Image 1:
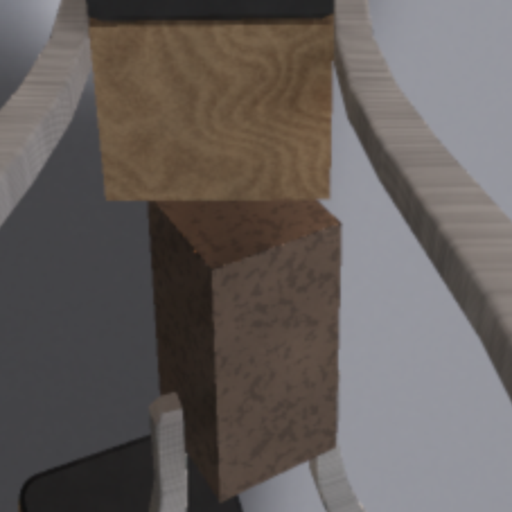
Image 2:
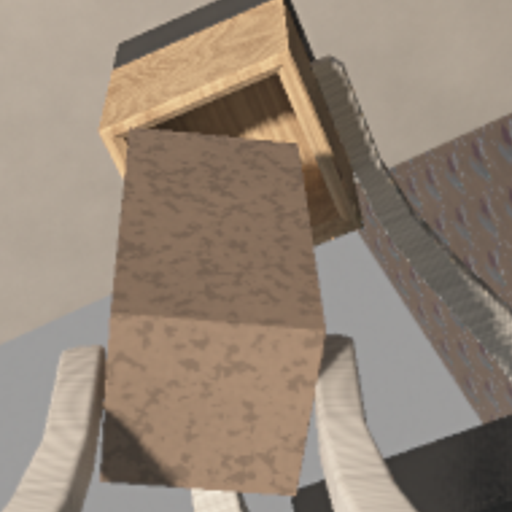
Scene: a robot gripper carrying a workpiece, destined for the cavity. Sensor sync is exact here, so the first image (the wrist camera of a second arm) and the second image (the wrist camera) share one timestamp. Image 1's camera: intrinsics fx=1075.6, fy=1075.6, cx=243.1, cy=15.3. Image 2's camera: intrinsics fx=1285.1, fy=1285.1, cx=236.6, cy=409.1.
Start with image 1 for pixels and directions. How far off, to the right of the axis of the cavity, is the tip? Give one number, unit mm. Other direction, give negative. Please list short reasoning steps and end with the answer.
Tip at [242, 207], cavity at [221, 138]
Gap along the axis ≈ 14.6 mm
Pushed straight in, it lands at [239, 124]
Its miss has a component of 18.7 px right
Scale that way ≈ 7.15 px/mm
Offset = 18.7 / 7.15 = 2.6 mm
Answer: 2.6

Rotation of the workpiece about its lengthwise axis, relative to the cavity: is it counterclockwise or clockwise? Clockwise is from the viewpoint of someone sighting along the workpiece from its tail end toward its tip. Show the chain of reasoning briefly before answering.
Across its tip, its midline runs from [177, 229] to [303, 186]
Matched to the cavity, that would run from [170, 207] to [314, 207]
So it's rolled about 30° clockwise
Answer: Clockwise

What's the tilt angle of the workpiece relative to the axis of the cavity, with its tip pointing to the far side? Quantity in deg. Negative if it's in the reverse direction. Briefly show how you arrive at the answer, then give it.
Tip at [242, 207]
30 mm back along its center line: [245, 363]
If it were straight, that would be at [246, 357]
The difference has a component of 6.5 px to the near side
At about 4.68 px/mm, that's 6.5 / 4.68 = 1.4 mm
Its tail end leans asin(1.4 / 30) = 3° that way, so its tip points to the far side
Answer: 3

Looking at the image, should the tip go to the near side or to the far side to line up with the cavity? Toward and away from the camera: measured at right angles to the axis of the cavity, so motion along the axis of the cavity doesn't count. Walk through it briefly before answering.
Image 1: tip at [242, 207], cavity at [221, 138]
Image 2: tip at [205, 210], cavity at [234, 181]
Let g be the gap along the axis, d the offset away from image 1's camera, and s the offset to the right in image 1
s ≈ 2.6 mm
In image 1 it looks 10.2 mm out along the axis: 0.83 g - 0.56 d + 0.01 s = 10.2
In image 2 it looks 3.7 mm out along the axis: 0.4 g - 0.86 d + 0.33 s = 3.7
Solving: g = 14.6 mm, d = 3.5 mm
Answer: Near side

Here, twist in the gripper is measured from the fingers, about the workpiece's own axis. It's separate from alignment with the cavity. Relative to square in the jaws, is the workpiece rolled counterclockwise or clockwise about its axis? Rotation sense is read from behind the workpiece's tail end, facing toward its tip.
Clockwise
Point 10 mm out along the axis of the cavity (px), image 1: [223, 197]
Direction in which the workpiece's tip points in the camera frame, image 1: [-0.02, -0.91, -0.42]
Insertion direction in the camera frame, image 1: [-0.02, -0.89, -0.47]
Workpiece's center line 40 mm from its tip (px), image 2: [207, 386]
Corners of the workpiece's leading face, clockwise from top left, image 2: [129, 126], [297, 143], [275, 287], [119, 274]
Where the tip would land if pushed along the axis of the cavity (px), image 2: [207, 166]
